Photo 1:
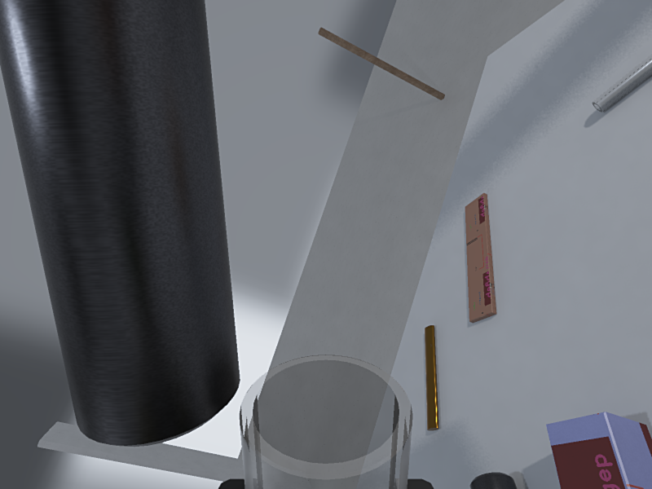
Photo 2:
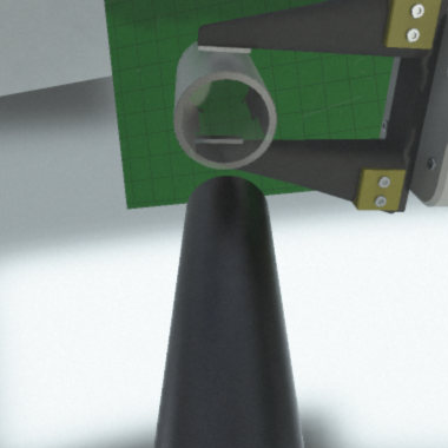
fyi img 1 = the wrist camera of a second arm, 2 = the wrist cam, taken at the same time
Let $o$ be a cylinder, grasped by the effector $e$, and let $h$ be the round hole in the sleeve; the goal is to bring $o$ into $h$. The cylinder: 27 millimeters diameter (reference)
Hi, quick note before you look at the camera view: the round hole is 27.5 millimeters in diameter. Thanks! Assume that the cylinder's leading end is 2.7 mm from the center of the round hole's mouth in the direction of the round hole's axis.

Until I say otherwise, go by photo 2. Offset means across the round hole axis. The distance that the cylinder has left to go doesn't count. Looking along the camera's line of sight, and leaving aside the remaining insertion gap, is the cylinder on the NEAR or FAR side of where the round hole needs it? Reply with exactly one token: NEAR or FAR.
FAR
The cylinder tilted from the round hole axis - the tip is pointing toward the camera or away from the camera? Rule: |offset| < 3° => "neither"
neither
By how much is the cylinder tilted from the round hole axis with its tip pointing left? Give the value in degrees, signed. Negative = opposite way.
-4
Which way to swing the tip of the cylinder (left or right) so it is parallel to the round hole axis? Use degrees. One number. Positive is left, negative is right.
4
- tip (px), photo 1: [165, 398]
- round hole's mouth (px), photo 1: [325, 402]
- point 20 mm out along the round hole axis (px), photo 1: [325, 307]
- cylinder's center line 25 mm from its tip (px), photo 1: [146, 267]
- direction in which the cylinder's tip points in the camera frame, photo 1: [0.03, 0.97, 0.24]
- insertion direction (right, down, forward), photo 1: [0.00, 0.95, 0.30]
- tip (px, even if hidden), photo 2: [227, 210]
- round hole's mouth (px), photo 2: [225, 122]
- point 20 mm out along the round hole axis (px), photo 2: [230, 144]
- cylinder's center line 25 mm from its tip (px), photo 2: [227, 252]
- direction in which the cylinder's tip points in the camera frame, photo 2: [-0.02, -0.41, 0.91]
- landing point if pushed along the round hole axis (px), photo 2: [226, 206]
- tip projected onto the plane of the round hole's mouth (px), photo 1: [167, 411]
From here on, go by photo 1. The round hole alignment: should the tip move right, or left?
right
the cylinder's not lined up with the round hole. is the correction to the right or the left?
to the right
